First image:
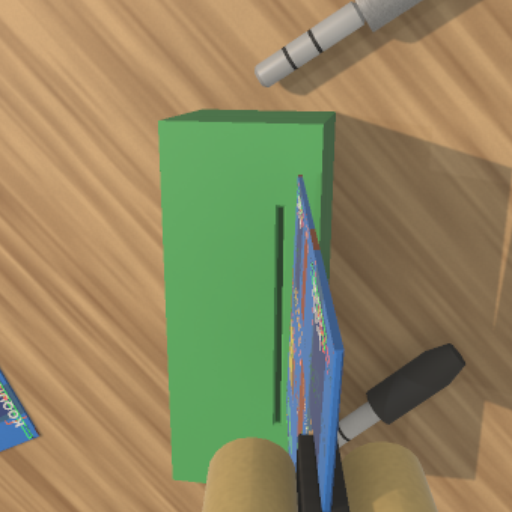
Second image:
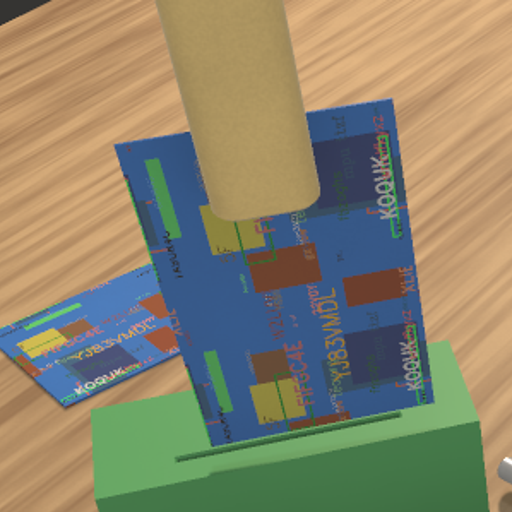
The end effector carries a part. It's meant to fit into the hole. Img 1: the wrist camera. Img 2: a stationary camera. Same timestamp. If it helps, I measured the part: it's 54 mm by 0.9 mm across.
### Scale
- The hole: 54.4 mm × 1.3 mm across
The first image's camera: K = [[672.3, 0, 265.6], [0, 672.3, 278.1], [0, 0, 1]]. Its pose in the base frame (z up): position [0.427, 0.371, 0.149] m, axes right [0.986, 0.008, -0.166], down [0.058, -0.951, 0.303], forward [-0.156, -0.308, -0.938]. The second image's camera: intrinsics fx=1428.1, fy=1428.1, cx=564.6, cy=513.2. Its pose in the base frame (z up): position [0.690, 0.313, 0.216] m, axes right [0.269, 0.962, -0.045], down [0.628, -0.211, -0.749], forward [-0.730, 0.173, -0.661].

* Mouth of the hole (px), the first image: (279, 321)

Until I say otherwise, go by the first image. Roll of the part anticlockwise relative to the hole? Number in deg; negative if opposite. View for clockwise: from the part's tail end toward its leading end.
-2

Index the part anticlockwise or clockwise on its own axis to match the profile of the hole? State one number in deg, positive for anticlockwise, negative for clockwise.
2

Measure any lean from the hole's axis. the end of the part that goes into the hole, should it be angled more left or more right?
right
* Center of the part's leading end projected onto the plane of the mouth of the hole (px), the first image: (296, 287)
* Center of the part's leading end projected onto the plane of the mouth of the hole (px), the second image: (327, 438)
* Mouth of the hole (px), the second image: (289, 436)
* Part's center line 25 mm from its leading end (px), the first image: (298, 340)
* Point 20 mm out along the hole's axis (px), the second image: (274, 369)

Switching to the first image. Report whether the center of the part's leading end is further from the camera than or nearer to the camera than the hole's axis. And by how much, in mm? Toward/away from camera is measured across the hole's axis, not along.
Nearer, 9 mm

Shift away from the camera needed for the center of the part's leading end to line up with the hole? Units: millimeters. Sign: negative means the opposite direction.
9
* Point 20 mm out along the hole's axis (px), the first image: (264, 356)
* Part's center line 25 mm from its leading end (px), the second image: (306, 348)
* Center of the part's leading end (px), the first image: (293, 294)
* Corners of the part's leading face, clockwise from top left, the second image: (216, 443), (428, 401), (429, 404), (217, 446)
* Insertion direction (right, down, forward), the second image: [0.05, 0.75, 0.66]
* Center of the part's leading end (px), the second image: (324, 424)
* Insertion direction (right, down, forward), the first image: [0.17, -0.30, 0.94]
